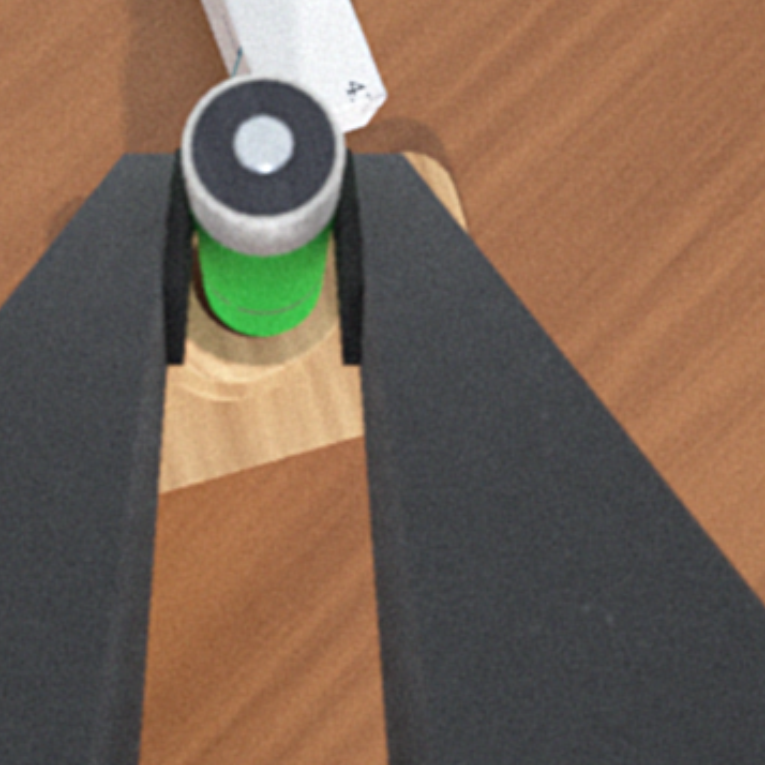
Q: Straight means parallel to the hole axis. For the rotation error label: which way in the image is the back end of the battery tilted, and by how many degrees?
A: Left, 6°

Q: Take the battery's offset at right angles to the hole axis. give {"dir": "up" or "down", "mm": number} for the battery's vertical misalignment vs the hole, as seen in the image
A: {"dir": "down", "mm": 1}

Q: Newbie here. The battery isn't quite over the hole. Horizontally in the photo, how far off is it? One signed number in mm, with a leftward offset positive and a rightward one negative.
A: -1 mm

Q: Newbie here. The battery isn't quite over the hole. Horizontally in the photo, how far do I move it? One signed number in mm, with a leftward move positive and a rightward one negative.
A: +1 mm

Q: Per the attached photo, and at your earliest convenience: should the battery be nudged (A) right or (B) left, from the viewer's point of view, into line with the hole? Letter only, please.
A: B

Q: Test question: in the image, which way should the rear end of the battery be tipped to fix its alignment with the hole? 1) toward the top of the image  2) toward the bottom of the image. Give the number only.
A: 2

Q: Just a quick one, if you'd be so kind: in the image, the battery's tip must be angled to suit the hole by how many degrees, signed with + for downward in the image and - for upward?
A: -6°

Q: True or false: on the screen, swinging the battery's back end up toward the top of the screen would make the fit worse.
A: True
